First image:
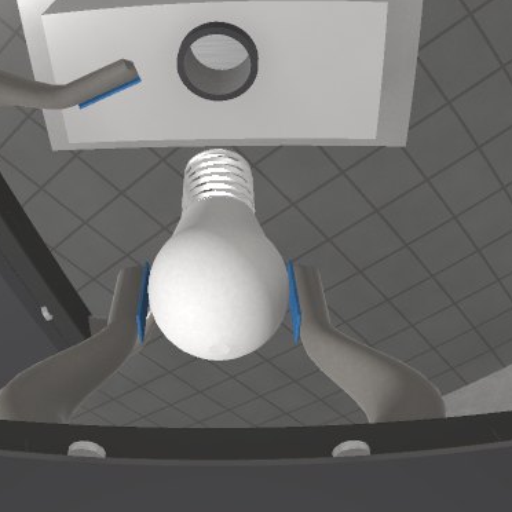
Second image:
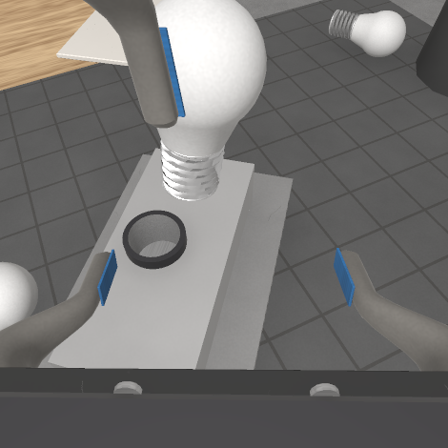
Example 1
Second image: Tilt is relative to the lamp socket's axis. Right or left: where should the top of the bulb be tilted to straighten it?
left

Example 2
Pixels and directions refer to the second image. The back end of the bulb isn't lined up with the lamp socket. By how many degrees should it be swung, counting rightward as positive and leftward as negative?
-8°

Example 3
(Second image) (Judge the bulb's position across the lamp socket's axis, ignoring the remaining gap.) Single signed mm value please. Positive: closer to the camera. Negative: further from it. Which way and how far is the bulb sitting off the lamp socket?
6

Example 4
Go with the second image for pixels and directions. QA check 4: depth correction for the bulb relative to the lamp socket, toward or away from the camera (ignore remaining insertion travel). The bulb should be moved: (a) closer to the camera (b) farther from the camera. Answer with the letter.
b

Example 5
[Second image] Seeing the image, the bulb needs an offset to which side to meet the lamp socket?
The left
